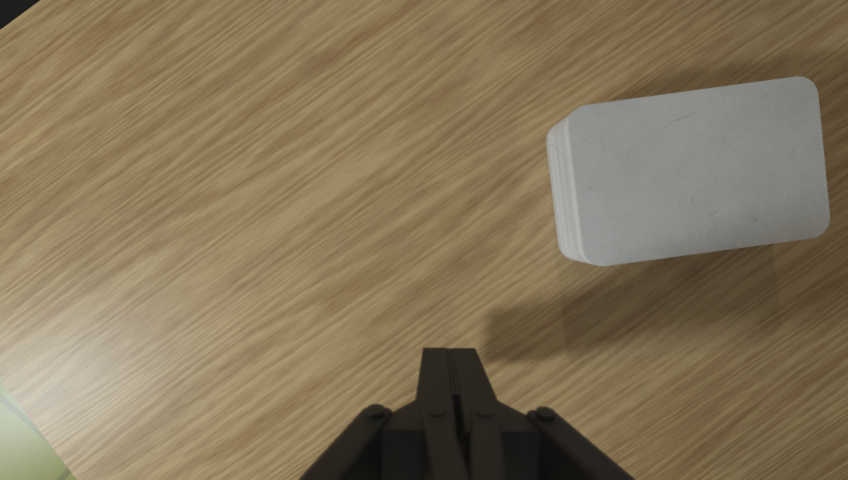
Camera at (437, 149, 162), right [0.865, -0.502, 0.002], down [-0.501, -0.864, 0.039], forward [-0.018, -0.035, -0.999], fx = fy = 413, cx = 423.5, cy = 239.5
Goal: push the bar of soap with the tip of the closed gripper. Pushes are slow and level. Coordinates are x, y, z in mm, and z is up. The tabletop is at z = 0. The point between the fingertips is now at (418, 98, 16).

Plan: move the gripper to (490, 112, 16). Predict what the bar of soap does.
It slides along with almost no turn.
